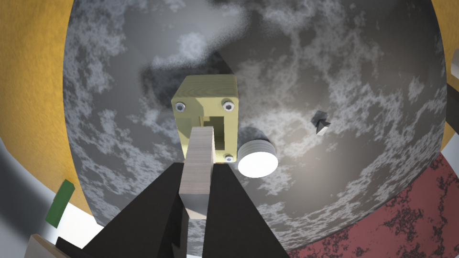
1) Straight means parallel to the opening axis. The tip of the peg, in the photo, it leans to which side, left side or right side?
left

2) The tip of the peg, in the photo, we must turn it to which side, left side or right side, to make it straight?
right

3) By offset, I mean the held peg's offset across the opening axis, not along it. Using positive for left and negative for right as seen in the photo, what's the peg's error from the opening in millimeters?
+4.2 mm

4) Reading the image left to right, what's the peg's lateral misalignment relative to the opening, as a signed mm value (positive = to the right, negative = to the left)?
-4.2 mm

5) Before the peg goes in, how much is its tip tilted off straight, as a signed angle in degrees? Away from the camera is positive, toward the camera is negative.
+2°

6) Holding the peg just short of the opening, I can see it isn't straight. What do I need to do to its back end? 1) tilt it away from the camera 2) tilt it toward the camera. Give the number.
1

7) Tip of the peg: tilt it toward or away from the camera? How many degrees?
Toward, 2°
